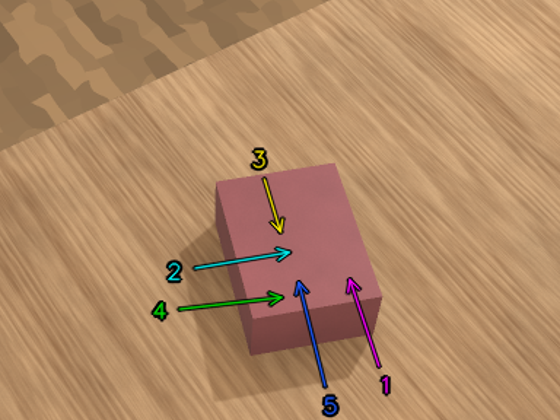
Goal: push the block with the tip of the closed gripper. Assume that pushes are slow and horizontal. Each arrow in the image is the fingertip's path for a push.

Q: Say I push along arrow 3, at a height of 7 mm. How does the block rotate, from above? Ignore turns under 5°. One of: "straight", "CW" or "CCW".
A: straight
